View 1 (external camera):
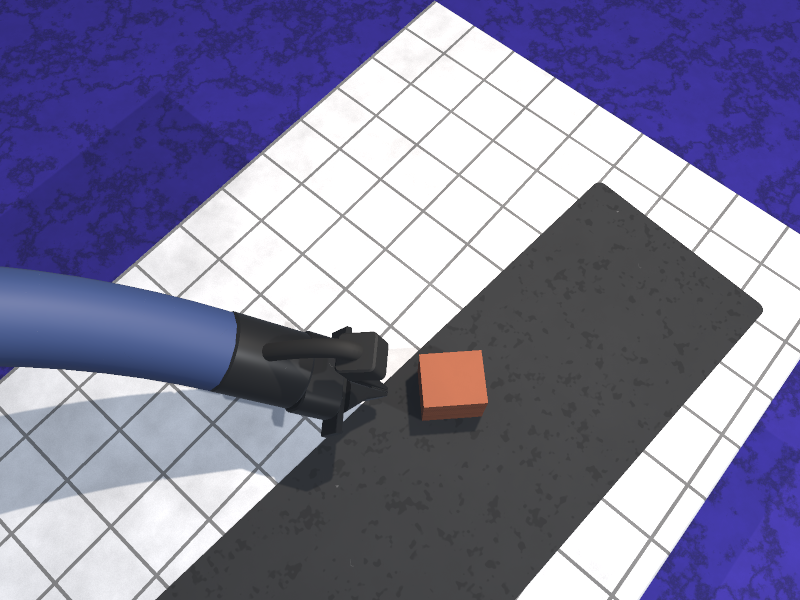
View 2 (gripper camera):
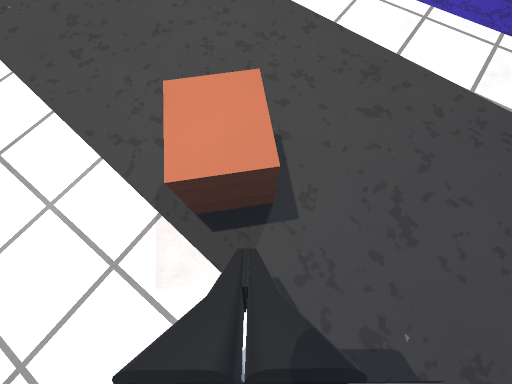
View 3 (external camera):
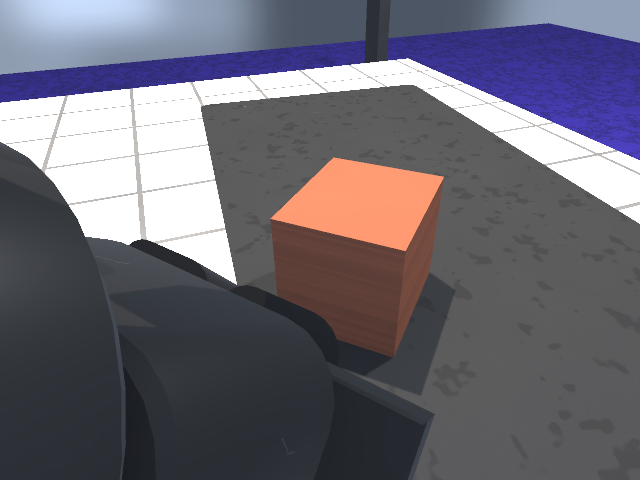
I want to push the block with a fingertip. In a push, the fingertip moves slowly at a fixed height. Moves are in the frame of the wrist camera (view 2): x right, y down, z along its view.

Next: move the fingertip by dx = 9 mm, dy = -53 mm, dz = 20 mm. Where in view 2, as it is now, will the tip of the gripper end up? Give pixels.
[266, 143]

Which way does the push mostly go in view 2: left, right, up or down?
up

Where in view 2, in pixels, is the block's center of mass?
[224, 148]

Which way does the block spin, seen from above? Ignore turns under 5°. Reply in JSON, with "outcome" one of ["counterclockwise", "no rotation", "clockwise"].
{"outcome": "counterclockwise"}
